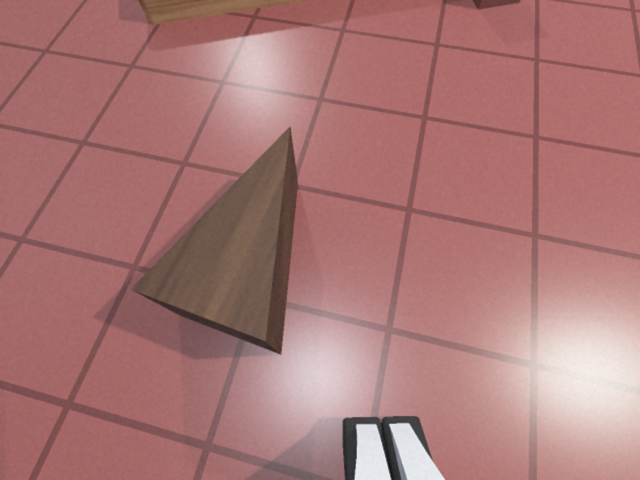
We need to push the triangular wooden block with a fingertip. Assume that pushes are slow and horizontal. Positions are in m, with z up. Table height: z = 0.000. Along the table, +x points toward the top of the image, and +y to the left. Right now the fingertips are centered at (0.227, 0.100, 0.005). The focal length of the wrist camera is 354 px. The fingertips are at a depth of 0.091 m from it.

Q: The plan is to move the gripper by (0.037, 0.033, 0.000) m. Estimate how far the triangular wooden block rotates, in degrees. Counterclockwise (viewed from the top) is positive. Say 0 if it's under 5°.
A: -33
